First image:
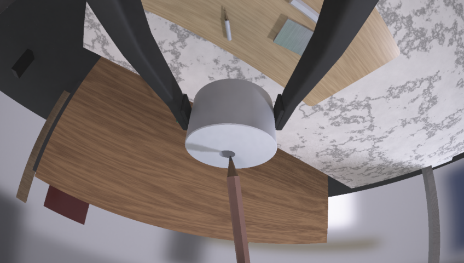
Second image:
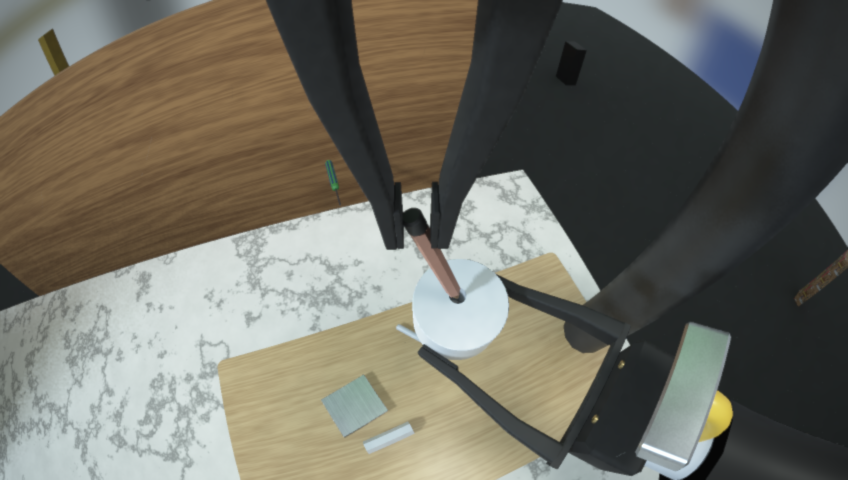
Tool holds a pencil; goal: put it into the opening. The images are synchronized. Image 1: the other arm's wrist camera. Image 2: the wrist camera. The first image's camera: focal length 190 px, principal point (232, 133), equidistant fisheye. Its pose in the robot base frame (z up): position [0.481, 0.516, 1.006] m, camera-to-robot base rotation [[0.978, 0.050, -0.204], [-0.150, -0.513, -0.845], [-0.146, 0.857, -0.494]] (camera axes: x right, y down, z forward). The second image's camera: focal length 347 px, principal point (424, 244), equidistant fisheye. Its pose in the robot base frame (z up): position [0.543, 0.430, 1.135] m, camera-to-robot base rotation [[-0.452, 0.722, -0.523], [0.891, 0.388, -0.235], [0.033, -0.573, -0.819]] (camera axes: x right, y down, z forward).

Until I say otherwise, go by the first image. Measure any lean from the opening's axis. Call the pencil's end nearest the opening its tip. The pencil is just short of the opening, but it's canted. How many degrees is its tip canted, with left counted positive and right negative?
+10°
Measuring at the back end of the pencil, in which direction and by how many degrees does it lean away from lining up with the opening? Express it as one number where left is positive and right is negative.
-10°
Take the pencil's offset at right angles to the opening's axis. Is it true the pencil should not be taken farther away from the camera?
No
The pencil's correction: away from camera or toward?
Away from the camera.
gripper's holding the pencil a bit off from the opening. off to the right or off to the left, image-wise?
to the right
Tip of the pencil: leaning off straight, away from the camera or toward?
Toward
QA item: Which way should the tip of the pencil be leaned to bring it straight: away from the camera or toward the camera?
The tip should be leaned 13° away from the camera.
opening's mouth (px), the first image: (227, 154)
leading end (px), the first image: (230, 155)
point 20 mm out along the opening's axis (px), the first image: (225, 185)
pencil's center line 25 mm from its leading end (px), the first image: (235, 197)
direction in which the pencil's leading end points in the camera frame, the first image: [-0.12, -0.94, 0.33]
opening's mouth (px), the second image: (457, 295)
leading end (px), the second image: (457, 298)
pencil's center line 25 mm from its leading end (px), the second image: (448, 281)
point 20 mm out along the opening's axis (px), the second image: (461, 282)
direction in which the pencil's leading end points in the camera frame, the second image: [0.27, 0.46, 0.84]
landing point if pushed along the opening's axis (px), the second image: (457, 299)
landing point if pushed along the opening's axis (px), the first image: (230, 153)
